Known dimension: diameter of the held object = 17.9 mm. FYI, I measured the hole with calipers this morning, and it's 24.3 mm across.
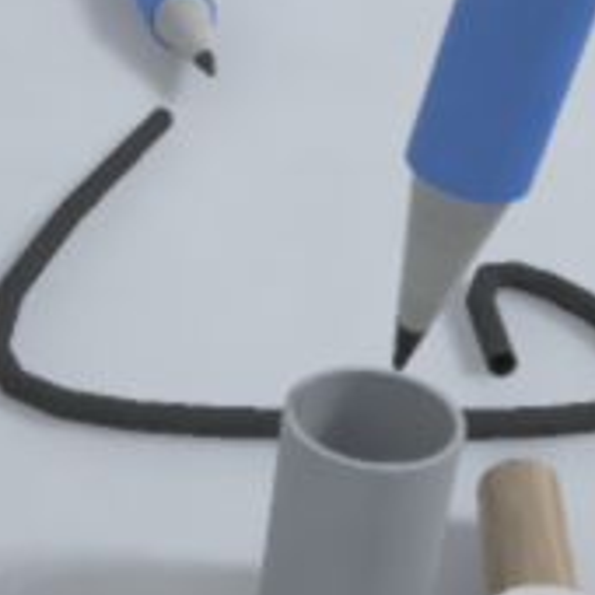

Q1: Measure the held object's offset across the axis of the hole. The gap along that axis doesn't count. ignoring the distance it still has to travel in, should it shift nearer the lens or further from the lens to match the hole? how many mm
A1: nearer the lens, 5 mm
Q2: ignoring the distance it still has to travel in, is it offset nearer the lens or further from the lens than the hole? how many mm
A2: further from the lens, 5 mm
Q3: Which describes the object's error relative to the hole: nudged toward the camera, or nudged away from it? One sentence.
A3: It's nudged away from the camera.
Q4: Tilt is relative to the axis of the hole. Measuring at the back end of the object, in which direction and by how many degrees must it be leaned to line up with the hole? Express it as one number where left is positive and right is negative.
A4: +7.6°
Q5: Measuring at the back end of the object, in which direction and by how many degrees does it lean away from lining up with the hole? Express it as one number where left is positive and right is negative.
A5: -7.6°
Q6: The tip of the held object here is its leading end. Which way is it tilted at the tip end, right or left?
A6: left
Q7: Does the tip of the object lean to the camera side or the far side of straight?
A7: It leans to the far side, by 1.8°.
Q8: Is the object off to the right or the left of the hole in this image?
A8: The right
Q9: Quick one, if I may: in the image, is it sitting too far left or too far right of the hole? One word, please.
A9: right
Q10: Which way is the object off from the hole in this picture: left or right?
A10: right
